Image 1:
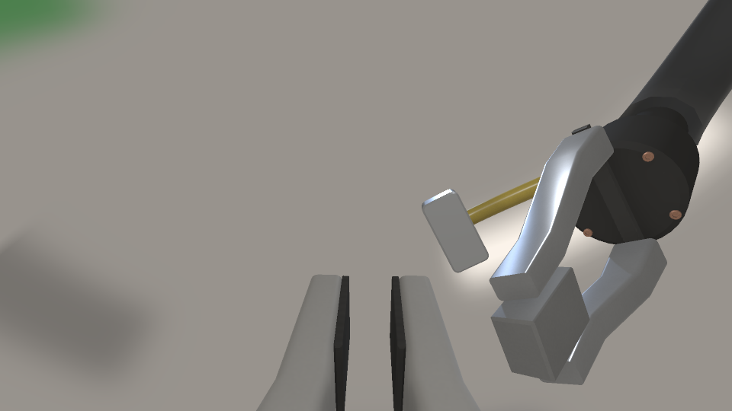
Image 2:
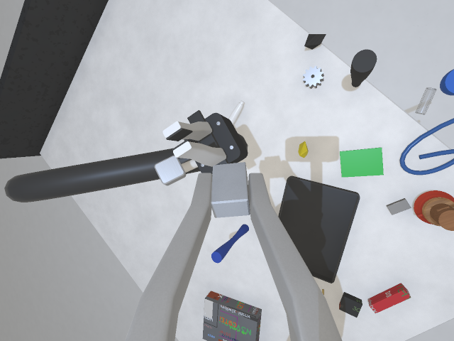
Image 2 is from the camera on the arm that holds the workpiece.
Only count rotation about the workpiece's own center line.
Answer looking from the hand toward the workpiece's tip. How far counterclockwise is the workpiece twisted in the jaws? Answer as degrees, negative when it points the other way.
8
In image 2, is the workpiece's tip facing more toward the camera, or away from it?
Away
